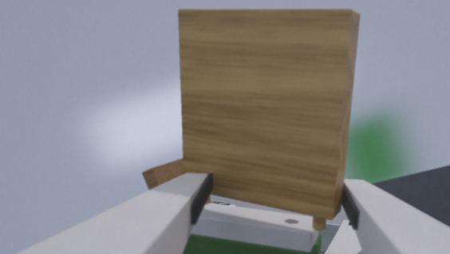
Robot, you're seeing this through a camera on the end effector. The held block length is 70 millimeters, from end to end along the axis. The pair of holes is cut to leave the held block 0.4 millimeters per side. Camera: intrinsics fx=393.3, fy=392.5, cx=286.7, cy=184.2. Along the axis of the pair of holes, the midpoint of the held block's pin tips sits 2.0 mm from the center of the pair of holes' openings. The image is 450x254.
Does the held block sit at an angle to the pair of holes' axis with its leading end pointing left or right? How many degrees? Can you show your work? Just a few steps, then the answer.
Leading end at (258, 215)
50 mm back along its center line: (262, 76)
If it were straight, that would be at (265, 76)
The difference has a component of 3.6 px left
At about 2.97 px/mm, that's 3.6 / 2.97 = 1.2 mm
Its back end leans asin(1.2 / 50) = 1° that way, so its leading end points right
So: Right, 1°
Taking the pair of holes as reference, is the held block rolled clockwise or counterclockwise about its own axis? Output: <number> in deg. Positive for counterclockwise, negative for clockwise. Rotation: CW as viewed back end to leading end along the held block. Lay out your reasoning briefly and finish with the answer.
Across its leading end, its midline runs from (199, 202) to (325, 230)
Matched to the pair of holes, that would run from (193, 206) to (328, 225)
So it's rolled about 10° clockwise
So: -10
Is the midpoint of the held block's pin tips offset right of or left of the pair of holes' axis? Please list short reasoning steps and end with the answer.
Leading end at (258, 215), pair of holes at (231, 213)
Gap along the axis ≈ 2.0 mm
Pushed straight in, it lands at (257, 220)
Its miss has a component of 26.3 px right
Scale that way ≈ 2.64 px/mm
Offset = 26.3 / 2.64 = 10.0 mm
So: Right
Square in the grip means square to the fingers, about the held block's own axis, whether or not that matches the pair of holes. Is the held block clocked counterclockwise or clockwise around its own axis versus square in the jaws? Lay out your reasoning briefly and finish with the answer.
Across its leading end, its midline runs from (199, 202) to (325, 230)
Square in the fingers, that would run from (186, 212) to (328, 217)
So it's rolled about 26° clockwise
So: Clockwise
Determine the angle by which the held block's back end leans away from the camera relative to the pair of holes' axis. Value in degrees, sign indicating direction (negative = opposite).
-5
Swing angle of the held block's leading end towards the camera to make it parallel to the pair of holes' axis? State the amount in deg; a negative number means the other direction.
5
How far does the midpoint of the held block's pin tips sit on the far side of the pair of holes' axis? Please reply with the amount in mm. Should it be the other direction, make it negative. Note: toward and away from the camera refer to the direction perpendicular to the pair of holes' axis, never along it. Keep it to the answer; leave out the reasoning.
-7.9
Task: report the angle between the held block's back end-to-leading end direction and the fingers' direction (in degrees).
90°
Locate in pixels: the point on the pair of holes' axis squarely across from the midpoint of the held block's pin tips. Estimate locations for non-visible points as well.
(231, 208)
